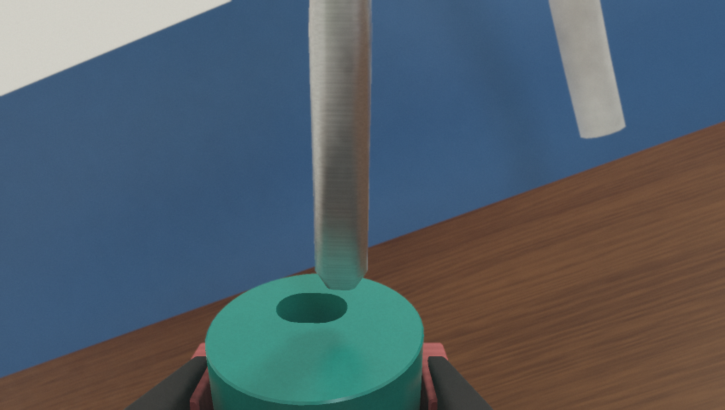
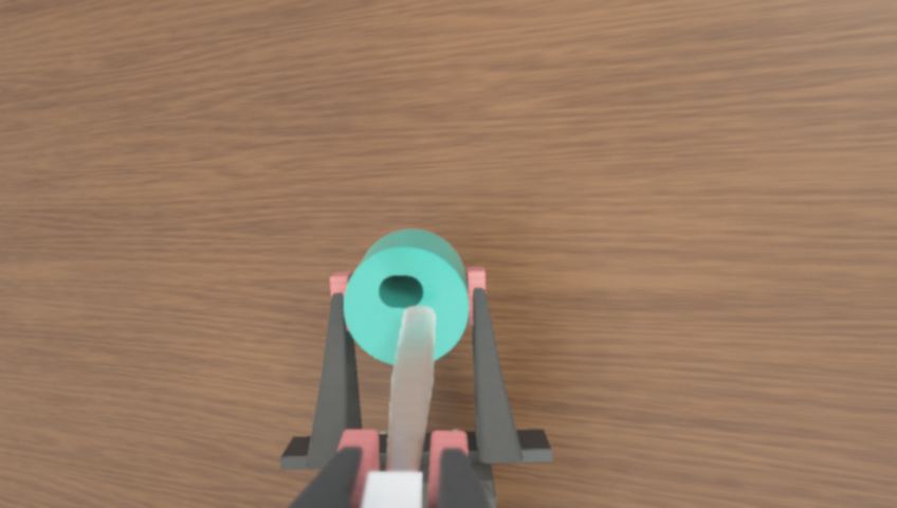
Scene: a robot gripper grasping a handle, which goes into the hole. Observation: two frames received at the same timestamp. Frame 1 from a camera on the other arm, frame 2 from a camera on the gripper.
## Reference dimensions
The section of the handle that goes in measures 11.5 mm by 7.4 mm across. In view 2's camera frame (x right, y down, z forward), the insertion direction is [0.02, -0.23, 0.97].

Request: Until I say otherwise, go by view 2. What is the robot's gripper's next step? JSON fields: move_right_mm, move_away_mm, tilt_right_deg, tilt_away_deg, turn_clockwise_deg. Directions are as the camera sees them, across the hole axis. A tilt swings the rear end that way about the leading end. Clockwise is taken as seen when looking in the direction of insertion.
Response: {"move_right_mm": -8.4, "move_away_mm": -3.3, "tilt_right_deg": -1, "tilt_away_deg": -1, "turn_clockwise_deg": 0}
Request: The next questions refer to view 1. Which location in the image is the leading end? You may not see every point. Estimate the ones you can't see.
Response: (341, 284)
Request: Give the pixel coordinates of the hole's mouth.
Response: (311, 307)
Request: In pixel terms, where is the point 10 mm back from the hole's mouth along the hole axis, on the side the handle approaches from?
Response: (310, 269)
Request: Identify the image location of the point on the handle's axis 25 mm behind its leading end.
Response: (340, 177)
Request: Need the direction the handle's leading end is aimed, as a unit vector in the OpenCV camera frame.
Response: [-0.01, 0.93, 0.36]
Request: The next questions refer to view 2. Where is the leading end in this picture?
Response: (419, 312)
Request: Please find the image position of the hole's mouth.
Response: (400, 291)
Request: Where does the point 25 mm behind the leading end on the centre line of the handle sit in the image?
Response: (416, 339)
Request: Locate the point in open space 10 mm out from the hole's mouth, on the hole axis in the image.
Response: (398, 299)
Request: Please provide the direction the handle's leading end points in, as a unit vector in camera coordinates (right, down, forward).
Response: [0.01, -0.25, 0.97]
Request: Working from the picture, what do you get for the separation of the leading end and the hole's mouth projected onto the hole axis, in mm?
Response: 9.0
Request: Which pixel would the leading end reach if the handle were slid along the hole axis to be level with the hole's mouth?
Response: (420, 304)
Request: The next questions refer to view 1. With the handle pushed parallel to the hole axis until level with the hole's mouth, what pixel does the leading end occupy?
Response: (341, 319)
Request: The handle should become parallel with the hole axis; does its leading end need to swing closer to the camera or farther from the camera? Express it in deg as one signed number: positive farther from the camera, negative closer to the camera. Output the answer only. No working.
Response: -1
